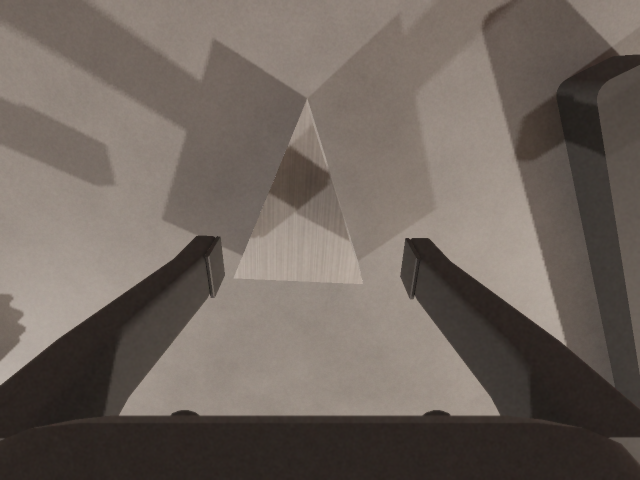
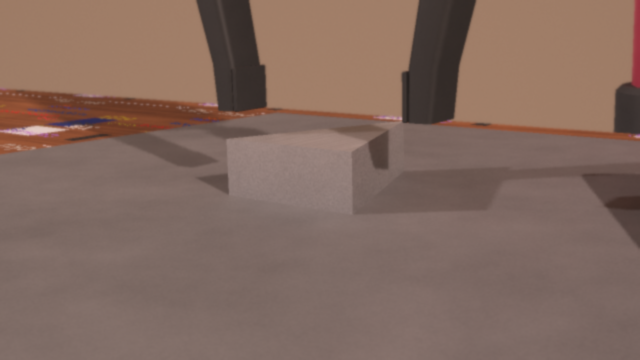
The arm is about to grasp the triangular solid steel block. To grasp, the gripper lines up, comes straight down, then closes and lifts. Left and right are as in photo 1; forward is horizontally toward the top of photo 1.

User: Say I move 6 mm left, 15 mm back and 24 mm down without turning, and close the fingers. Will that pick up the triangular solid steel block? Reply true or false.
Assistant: true
